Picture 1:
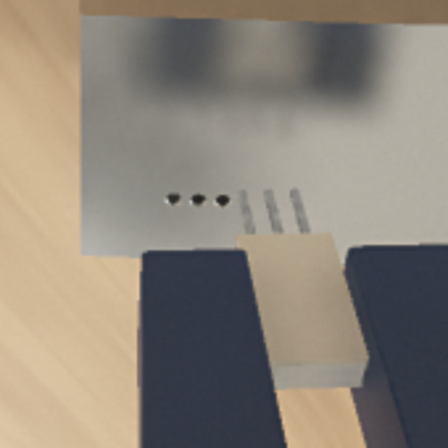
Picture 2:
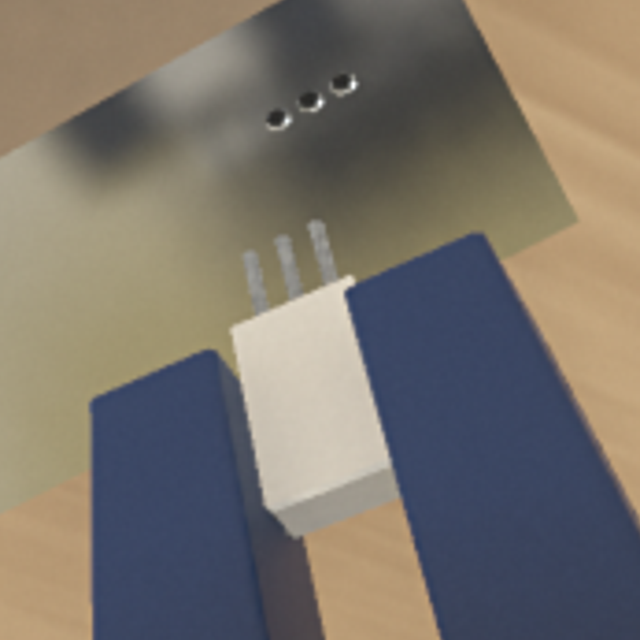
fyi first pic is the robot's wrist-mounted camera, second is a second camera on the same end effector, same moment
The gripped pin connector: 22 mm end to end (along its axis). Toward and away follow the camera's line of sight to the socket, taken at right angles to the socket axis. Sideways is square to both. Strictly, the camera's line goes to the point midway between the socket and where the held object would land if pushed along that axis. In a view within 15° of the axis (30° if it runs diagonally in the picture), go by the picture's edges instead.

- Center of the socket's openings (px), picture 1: (198, 200)
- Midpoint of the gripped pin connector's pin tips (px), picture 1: (268, 192)
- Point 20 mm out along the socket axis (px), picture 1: (204, 351)
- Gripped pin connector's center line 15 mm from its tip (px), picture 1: (297, 310)
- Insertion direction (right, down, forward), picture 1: [0.05, -0.60, 0.79]
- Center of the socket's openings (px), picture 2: (310, 101)
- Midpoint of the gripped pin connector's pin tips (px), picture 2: (282, 240)
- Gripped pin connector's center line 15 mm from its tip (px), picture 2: (323, 406)
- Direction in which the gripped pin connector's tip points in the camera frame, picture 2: [-0.03, -0.61, 0.79]
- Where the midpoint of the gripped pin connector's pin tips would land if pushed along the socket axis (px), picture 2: (266, 197)
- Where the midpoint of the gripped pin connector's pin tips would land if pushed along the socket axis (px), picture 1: (264, 160)
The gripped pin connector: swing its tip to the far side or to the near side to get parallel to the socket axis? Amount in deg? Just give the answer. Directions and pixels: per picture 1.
1° to the far side
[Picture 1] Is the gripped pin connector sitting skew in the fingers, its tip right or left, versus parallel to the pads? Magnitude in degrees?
0°
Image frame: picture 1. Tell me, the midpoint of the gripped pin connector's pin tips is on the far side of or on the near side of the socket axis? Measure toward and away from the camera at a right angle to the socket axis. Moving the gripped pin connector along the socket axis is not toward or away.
Near side
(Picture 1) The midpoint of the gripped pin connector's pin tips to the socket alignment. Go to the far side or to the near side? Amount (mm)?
5 mm to the far side
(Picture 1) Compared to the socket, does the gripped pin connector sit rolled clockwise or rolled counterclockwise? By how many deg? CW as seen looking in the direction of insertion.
0°
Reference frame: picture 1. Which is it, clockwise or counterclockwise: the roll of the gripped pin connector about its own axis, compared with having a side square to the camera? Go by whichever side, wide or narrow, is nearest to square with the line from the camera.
Clockwise
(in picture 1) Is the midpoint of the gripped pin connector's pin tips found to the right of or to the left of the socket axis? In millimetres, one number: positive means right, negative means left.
7
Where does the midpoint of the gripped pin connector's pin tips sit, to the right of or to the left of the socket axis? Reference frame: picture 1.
Right
